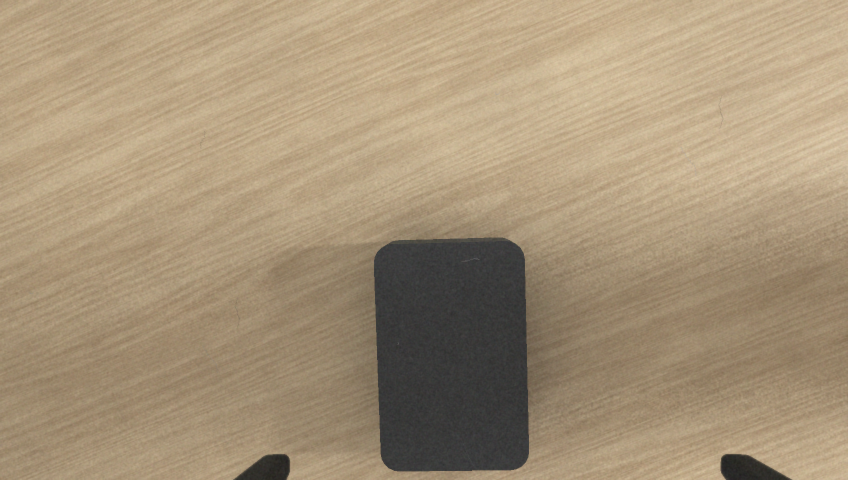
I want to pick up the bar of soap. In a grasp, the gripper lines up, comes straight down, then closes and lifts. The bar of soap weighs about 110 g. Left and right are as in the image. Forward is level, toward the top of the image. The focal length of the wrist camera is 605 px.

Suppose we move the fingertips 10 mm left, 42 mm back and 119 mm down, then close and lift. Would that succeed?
Yes

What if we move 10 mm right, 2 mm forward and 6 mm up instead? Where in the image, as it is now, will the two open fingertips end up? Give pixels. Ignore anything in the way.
[329, 469] and [786, 470]

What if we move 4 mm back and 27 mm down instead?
[317, 437] and [672, 437]
